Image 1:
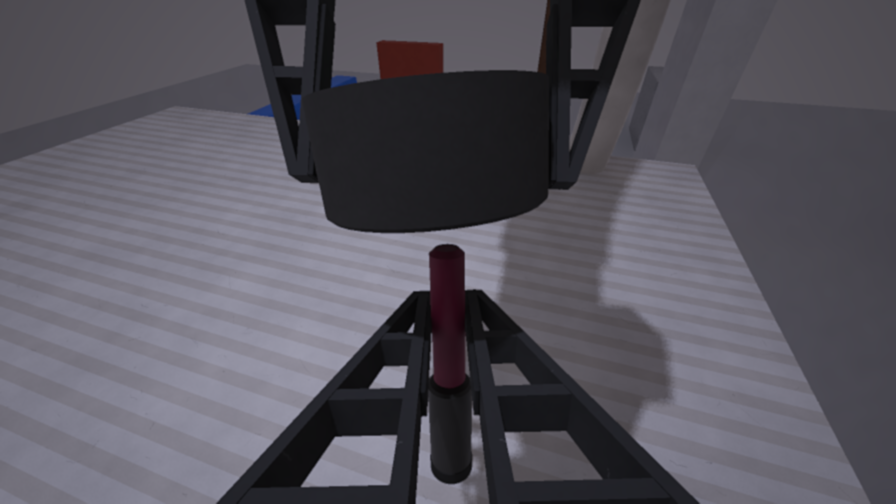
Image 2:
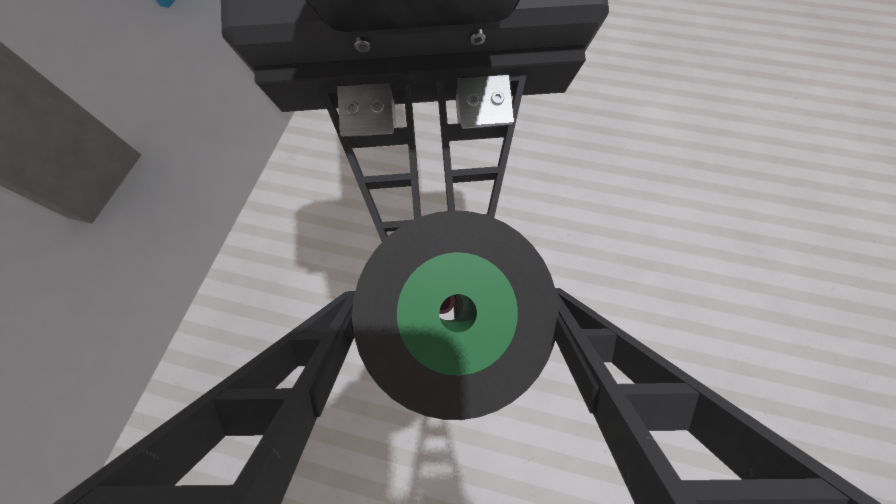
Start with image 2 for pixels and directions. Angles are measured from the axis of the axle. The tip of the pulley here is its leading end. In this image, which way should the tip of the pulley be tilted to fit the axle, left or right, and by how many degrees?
Right, 4 degrees

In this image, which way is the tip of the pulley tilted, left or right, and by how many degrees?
Left, 4 degrees

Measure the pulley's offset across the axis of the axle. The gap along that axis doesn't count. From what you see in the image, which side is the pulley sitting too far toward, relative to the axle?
The right

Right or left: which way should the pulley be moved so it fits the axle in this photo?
left

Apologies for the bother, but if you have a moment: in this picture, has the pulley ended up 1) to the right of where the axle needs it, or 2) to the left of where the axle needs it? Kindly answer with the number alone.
1
